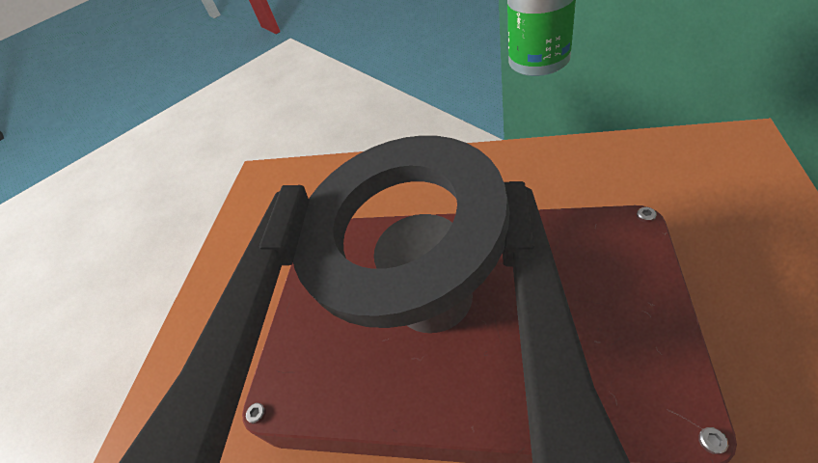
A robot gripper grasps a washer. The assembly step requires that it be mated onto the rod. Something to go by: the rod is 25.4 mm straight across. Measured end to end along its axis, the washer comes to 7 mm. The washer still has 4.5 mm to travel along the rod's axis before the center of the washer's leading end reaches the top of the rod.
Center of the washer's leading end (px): (401, 228)
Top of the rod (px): (418, 248)
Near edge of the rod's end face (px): (430, 285)
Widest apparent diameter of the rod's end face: 91 px
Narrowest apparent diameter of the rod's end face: 72 px
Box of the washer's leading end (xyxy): [304, 152, 509, 327]
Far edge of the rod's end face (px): (407, 216)
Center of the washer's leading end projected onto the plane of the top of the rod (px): (404, 238)
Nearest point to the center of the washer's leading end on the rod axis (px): (415, 238)
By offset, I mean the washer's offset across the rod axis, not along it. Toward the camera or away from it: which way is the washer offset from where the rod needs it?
Away
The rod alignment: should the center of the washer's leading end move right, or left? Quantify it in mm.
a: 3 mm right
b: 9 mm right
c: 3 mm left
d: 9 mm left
a
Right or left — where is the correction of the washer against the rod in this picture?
Right
